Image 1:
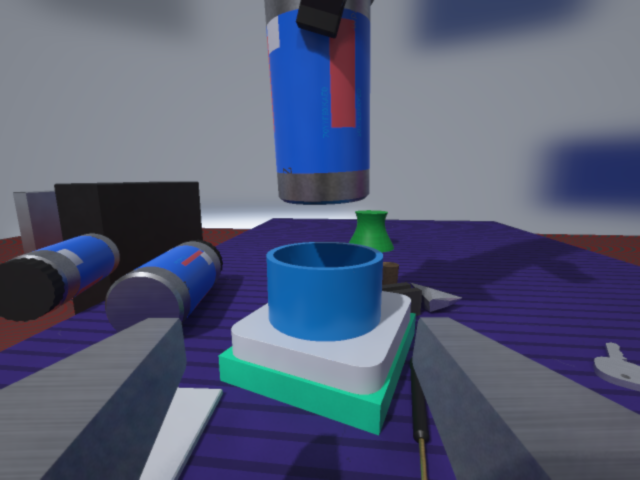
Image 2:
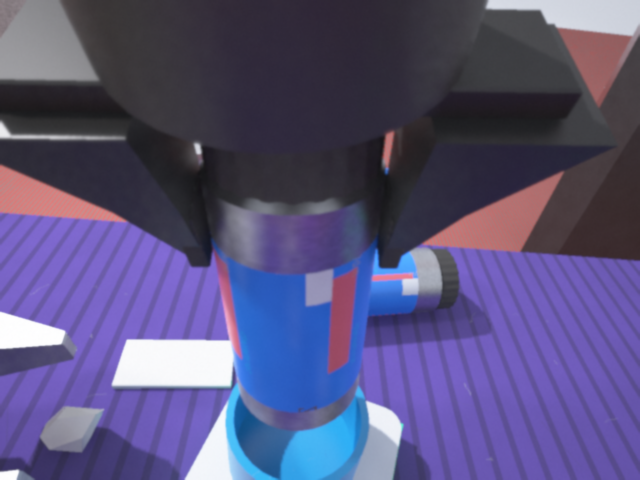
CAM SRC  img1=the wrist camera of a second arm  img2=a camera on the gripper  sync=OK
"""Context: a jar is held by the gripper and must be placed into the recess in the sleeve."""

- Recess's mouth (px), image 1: (324, 253)
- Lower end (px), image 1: (324, 198)
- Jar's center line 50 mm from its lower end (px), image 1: (320, 93)
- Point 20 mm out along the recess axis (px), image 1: (324, 216)
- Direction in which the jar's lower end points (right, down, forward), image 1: [0.04, 0.96, 0.27]
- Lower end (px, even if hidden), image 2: (298, 375)
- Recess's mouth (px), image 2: (298, 413)
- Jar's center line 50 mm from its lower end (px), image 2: (296, 284)
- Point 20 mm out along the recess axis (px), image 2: (301, 389)
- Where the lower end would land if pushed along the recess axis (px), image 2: (294, 412)
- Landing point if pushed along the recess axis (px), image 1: (323, 254)
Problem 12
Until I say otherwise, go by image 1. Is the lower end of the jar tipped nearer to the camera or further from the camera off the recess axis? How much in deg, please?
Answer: Further, 5°
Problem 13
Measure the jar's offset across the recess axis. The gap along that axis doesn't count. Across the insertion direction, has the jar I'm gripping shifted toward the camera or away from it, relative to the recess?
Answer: It has shifted toward the camera.
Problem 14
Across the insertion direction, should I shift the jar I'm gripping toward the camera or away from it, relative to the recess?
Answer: I should shift it away from the camera.
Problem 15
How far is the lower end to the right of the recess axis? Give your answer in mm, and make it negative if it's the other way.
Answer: -0.4
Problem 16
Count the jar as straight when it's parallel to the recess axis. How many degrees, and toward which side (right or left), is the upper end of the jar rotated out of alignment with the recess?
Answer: 2° to the left
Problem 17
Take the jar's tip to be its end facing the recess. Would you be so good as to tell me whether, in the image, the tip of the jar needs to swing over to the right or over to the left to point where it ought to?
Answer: It needs to swing 2° over to the left.
